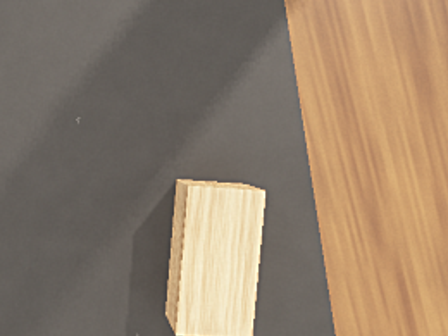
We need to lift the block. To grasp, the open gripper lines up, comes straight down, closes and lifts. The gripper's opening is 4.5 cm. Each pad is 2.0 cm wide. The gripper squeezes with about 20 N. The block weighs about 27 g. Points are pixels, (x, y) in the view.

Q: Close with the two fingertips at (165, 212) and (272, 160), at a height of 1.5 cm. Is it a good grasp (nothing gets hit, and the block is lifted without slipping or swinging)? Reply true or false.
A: false
